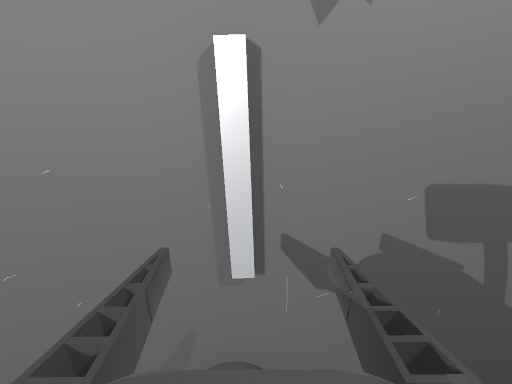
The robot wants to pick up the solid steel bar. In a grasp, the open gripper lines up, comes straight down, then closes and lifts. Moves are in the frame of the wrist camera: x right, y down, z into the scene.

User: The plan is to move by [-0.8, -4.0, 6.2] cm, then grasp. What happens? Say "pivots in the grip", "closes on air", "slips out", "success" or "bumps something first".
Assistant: closes on air

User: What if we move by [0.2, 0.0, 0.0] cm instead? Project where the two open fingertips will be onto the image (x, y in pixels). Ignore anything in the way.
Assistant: [175, 260] and [333, 260]

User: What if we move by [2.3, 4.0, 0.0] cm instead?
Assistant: [217, 341] and [374, 341]
